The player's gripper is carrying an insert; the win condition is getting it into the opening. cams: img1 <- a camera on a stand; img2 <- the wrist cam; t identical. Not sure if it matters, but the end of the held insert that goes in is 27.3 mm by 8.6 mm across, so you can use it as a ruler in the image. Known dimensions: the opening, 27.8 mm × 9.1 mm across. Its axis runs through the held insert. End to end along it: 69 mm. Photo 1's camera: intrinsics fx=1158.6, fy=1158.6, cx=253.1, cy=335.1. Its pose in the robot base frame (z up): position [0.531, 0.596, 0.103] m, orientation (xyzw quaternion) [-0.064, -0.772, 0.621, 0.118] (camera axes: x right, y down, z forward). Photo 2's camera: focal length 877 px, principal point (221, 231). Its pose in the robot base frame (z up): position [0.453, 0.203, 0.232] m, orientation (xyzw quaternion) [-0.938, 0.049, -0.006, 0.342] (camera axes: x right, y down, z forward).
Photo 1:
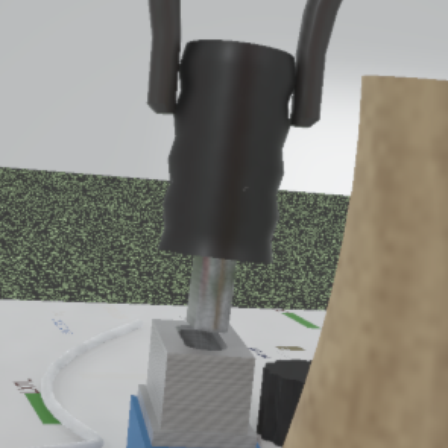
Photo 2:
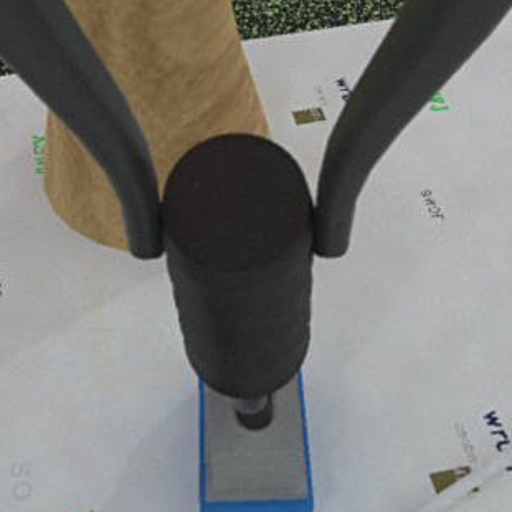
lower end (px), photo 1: (206, 326)
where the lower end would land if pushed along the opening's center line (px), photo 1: (205, 339)
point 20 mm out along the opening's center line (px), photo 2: (253, 332)

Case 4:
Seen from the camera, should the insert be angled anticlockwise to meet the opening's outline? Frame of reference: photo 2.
Yes

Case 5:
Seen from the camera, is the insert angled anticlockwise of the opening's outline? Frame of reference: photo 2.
No
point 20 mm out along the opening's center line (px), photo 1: (208, 259)
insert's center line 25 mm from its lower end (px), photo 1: (218, 228)
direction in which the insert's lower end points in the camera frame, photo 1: [-0.12, 0.99, 0.09]

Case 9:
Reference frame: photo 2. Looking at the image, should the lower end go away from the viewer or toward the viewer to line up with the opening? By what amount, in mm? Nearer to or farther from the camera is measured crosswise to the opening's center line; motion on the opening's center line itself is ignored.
2.0 mm toward

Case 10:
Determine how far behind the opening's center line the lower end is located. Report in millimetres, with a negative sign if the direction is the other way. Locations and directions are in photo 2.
2.0
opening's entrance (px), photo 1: (200, 337)
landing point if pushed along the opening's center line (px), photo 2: (249, 370)
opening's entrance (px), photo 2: (252, 377)
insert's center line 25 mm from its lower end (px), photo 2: (245, 315)

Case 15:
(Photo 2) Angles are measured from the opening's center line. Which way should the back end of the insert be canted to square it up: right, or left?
It should be canted right.

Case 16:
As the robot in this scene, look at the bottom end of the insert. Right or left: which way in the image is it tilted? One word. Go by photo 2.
right

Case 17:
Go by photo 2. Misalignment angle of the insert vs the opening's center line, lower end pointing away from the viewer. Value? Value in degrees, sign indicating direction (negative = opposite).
6
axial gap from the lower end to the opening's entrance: 3.3 mm
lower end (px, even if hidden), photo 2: (249, 363)
